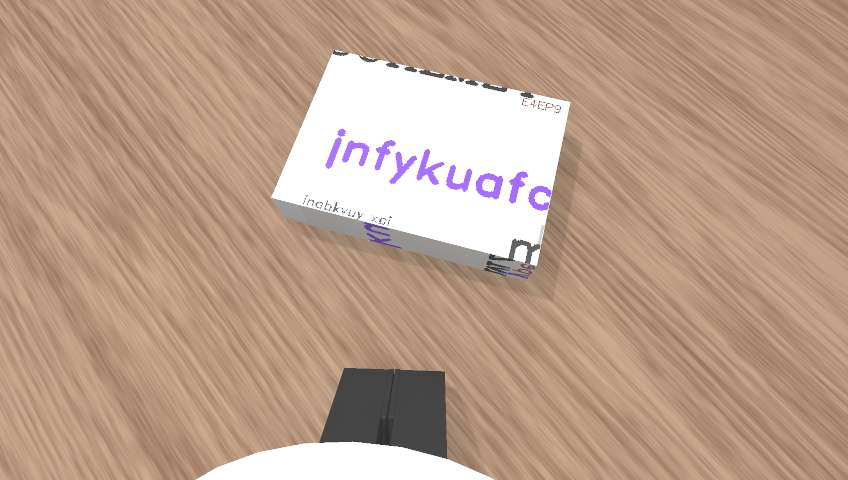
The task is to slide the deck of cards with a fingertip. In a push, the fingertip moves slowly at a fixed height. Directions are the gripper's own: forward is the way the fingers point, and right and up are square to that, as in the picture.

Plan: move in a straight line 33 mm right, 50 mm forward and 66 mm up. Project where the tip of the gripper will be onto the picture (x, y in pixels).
(499, 147)

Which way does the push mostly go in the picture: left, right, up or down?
up

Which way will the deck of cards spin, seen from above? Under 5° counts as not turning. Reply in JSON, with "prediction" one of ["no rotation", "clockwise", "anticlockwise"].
{"prediction": "anticlockwise"}
